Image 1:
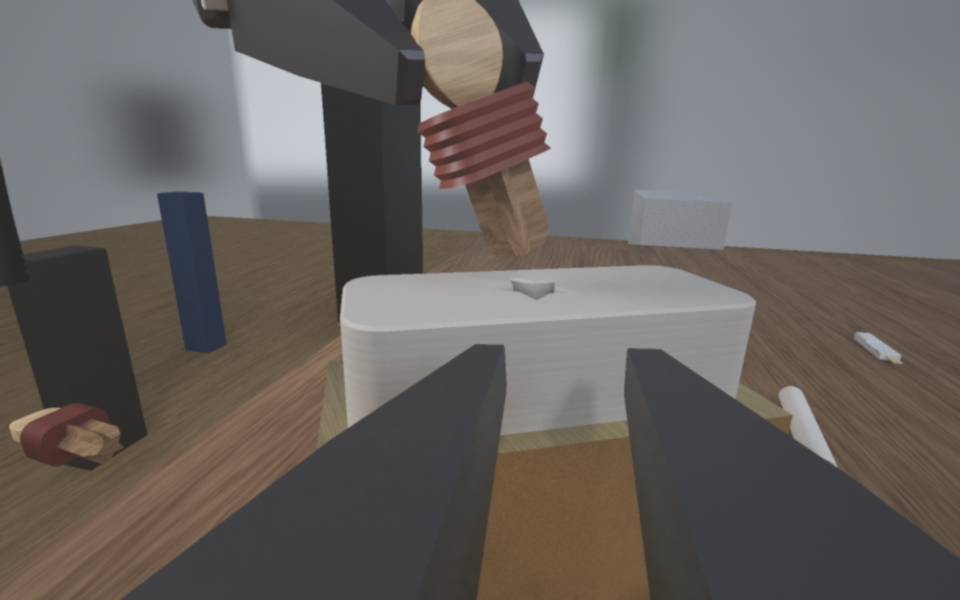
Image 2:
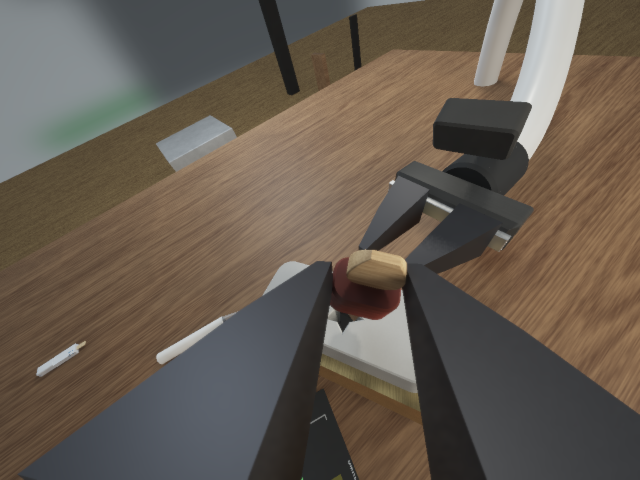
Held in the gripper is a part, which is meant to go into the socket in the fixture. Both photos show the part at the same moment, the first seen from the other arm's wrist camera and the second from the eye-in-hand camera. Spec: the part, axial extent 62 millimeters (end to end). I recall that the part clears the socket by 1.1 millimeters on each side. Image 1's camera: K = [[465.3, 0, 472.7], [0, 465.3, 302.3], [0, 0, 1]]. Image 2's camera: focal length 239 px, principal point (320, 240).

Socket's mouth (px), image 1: (534, 287)
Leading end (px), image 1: (520, 250)
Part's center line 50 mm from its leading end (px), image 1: (457, 55)
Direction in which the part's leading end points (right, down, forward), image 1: [0.33, 0.88, 0.34]
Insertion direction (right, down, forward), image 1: [-0.02, 0.95, 0.31]
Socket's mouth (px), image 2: (343, 313)
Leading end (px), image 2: (349, 306)
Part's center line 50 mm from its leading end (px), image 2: (375, 271)
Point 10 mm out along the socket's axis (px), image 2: (340, 306)
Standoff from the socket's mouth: 10.9 mm
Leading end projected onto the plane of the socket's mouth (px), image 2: (352, 314)
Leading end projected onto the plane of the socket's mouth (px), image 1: (518, 288)
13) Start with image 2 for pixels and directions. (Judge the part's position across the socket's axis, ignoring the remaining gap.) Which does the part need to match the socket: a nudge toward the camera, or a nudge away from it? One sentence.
It needs a nudge away from the camera.
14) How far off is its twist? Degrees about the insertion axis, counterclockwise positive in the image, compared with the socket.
+11
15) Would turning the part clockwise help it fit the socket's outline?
Yes.
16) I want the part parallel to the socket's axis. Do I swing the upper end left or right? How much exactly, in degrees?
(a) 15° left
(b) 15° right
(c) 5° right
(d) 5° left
a
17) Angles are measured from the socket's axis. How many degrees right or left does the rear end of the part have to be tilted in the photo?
15° left.
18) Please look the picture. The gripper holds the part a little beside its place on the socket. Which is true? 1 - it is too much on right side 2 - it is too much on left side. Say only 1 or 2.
1
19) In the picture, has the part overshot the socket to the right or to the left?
It has overshot to the right.
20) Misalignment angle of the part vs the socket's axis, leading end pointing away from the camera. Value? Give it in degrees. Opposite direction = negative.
15
